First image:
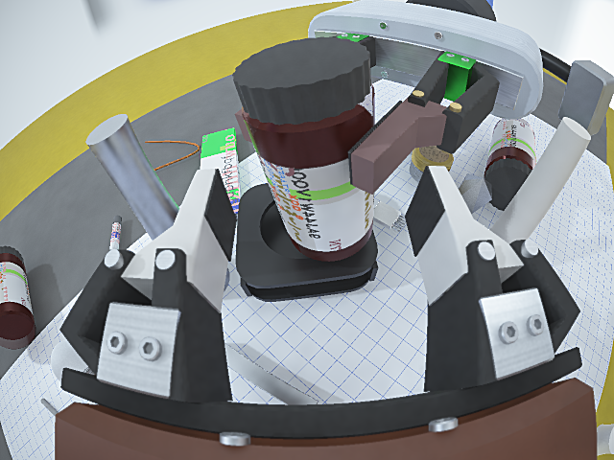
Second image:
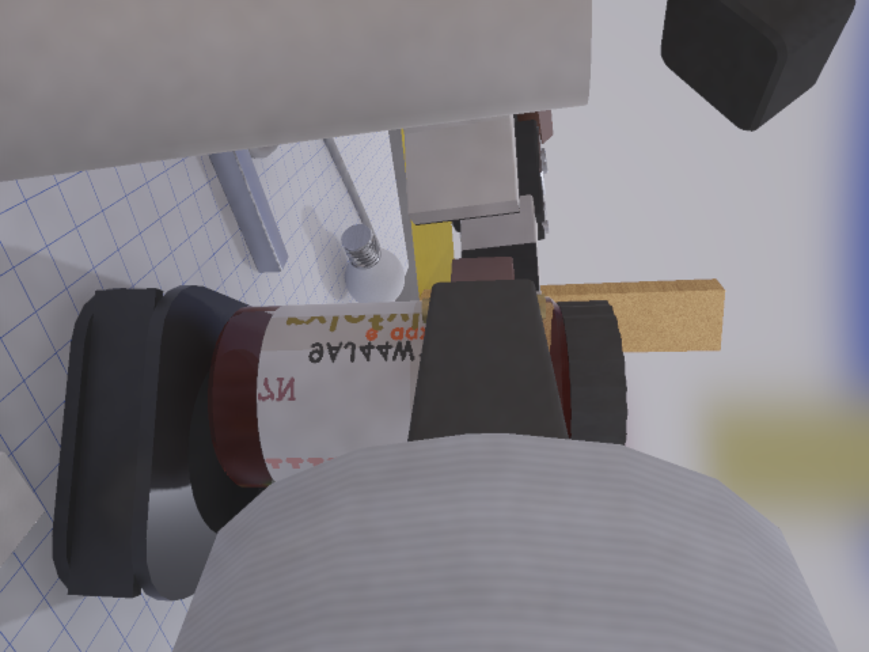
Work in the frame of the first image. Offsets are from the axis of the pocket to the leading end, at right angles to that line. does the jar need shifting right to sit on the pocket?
no
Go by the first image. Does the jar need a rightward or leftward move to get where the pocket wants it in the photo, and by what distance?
Leftward, 15.9 mm
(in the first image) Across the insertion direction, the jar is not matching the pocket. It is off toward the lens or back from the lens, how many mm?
Toward the lens, 10.7 mm.
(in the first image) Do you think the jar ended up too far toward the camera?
Yes
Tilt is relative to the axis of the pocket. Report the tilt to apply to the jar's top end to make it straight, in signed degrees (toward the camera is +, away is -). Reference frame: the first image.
-2°
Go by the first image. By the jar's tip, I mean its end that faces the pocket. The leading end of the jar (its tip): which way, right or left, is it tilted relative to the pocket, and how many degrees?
Right, 6°
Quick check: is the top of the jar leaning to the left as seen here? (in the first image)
Yes.
